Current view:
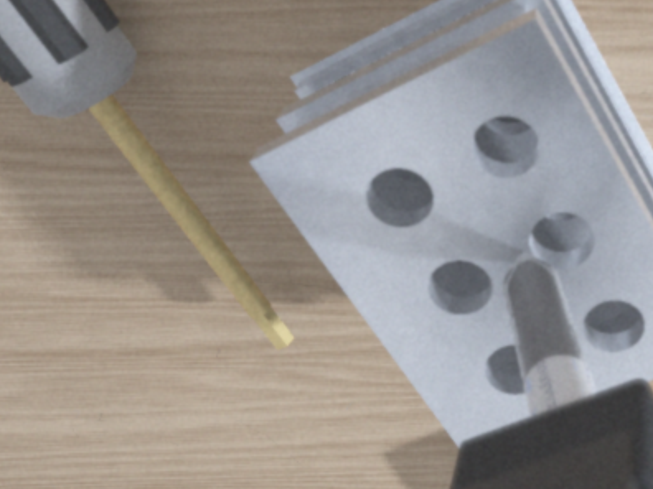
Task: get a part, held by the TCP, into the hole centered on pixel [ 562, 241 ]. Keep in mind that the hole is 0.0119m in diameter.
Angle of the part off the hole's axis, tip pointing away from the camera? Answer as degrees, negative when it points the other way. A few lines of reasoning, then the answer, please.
If it were straight, the part would be seen about 31° from end-on
It's seen about 31° from end-on
Its tail end leans 31 - 31 = 0°
Answer: 0
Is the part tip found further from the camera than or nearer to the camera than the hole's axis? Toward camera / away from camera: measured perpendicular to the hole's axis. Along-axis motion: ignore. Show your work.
Tip at (524, 258), hole at (562, 241)
Gap along the axis ≈ 0.3 mm
Pushed straight in, it lands at (524, 257)
Its miss has a component of 17.2 px further from the camera
Scale that way ≈ 4.73 px/mm
Offset = 17.2 / 4.73 = 3.6 mm
Answer: Further
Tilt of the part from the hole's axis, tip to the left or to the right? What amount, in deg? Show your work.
Tip at (524, 258)
30 mm back along its center line: (550, 355)
If it were straight, that would be at (519, 359)
The difference has a component of 30.8 px to the right
At about 6.43 px/mm, that's 30.8 / 6.43 = 4.8 mm
Its tail end leans asin(4.8 / 30) = 9° that way, so its tip points to the left
Answer: 9° left
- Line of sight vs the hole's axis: 30°
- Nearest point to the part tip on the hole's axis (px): (562, 241)
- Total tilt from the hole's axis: 9°
